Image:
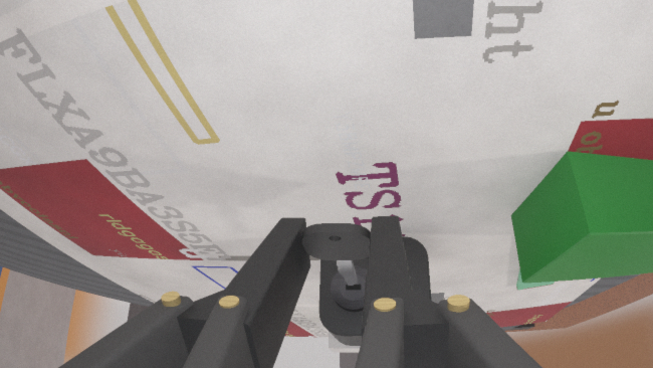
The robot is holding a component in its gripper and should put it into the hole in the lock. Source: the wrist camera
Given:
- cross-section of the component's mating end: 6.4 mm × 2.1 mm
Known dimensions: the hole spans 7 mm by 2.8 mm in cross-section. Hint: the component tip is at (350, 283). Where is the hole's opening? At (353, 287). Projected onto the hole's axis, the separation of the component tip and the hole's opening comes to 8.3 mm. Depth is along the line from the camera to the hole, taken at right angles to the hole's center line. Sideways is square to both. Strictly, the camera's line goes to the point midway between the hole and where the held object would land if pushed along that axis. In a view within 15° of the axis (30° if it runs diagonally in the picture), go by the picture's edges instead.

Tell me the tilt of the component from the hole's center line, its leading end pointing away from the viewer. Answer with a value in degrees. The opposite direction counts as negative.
-3
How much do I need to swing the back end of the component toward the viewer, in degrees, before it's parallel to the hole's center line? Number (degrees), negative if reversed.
+3
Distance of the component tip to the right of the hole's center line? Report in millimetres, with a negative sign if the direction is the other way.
-0.5
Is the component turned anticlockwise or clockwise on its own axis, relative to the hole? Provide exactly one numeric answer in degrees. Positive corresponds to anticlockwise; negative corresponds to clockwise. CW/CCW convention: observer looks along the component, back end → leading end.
0
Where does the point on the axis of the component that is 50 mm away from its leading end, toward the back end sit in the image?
(334, 231)
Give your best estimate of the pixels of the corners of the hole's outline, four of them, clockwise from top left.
(345, 284), (361, 284), (361, 290), (345, 290)
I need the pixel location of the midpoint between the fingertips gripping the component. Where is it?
(340, 243)
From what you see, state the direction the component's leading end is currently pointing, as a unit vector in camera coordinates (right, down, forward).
[-0.02, 0.60, 0.80]
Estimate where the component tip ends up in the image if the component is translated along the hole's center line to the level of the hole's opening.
(352, 288)
